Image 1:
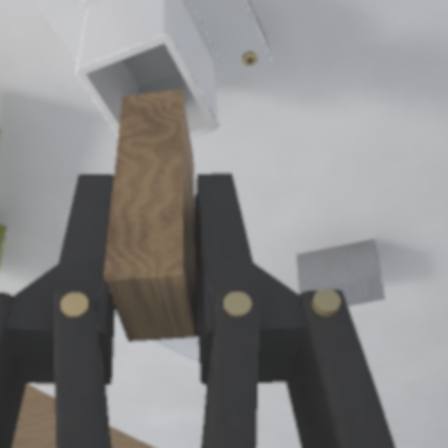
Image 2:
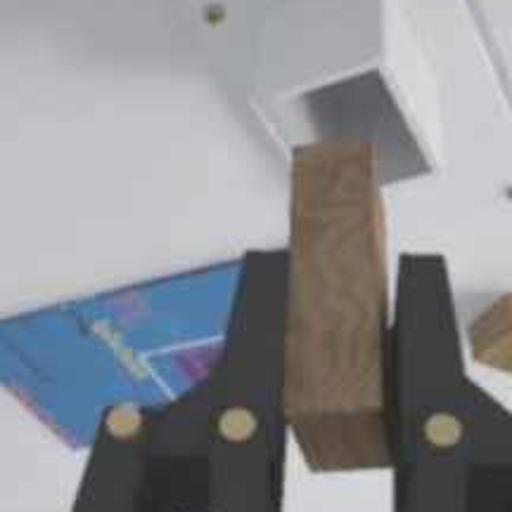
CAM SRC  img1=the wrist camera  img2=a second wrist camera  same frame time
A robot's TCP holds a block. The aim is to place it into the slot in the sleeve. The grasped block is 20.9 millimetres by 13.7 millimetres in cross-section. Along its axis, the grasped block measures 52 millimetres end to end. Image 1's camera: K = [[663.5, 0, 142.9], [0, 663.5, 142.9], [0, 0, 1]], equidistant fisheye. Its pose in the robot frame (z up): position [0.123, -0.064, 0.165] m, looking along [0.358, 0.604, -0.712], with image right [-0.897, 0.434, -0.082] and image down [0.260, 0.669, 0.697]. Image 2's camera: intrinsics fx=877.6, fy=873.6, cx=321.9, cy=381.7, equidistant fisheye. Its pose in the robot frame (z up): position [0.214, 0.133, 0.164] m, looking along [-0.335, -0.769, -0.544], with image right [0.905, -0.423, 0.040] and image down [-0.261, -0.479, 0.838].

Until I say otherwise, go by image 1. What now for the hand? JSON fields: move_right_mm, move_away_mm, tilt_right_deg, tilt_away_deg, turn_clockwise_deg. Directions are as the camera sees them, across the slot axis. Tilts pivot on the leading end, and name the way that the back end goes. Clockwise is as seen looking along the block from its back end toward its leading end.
{"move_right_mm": -2.4, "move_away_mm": 0.6, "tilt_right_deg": 1, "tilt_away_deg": 2, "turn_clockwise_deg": -15}

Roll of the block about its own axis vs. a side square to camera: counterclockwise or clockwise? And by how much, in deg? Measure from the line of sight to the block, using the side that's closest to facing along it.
11 deg counterclockwise

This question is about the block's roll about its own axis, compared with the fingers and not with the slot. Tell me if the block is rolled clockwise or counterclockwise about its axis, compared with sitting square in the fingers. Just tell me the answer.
Counterclockwise
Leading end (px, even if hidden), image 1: (159, 126)
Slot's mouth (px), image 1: (149, 100)
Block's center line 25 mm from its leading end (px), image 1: (157, 202)
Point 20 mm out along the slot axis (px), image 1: (148, 156)
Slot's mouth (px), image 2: (354, 138)
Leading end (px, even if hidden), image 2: (340, 180)
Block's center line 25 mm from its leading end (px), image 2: (341, 292)
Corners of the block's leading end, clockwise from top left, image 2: (295, 145), (368, 137), (382, 211), (315, 218)
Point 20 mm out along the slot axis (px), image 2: (354, 216)
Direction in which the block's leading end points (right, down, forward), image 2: [0.00, -0.87, 0.49]
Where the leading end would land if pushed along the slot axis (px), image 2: (341, 140)
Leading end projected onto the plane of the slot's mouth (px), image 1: (159, 98)
